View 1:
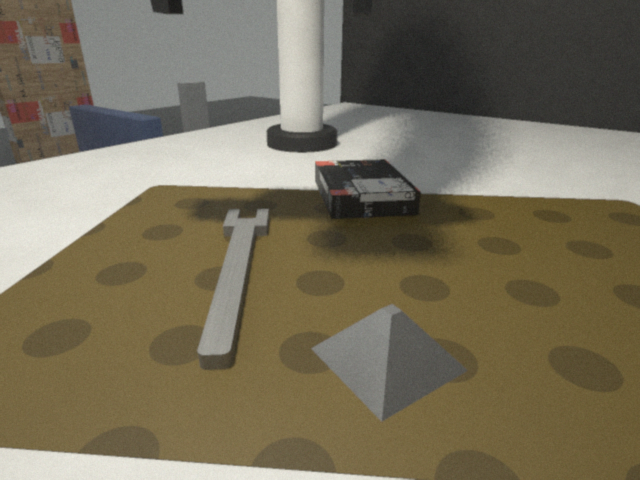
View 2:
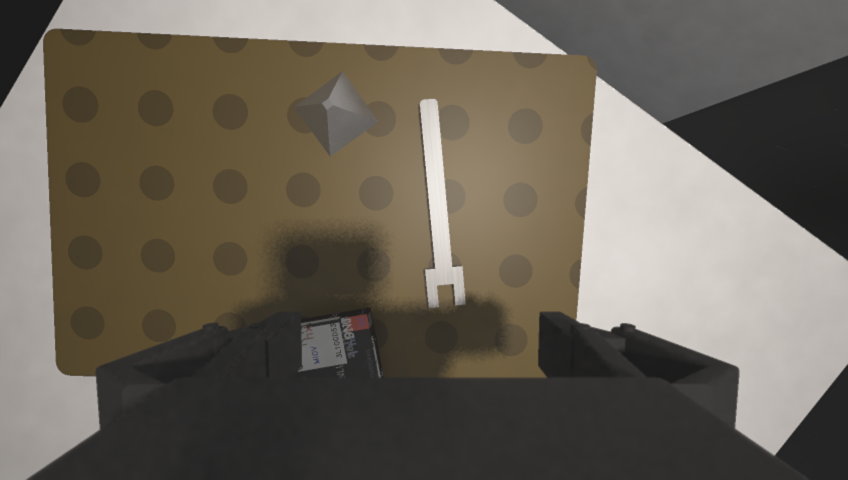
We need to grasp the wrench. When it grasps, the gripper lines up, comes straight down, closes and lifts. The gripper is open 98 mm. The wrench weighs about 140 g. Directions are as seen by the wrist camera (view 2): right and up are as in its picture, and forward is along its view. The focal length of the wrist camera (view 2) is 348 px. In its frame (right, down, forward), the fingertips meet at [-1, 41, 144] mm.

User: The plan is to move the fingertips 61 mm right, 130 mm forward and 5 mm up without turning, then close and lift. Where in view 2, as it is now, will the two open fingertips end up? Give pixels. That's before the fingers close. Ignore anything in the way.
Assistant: [436, 285] and [561, 285]

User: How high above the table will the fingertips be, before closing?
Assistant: 3 mm

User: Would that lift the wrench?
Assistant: No.

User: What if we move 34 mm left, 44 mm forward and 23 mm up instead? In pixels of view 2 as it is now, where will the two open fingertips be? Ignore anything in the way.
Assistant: [268, 273] and [449, 274]

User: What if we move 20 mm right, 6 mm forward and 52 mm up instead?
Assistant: [353, 213] and [580, 214]

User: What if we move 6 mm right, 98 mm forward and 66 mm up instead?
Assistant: [359, 204] and [500, 204]

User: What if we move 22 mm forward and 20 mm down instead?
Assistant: [317, 367] and [523, 367]

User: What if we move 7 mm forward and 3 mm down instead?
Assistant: [307, 342] and [533, 342]

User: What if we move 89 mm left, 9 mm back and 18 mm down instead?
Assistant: [61, 392] and [316, 391]

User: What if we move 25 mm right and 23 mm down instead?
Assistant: [361, 395] and [598, 395]

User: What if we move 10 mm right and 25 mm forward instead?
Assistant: [340, 324] and [541, 324]
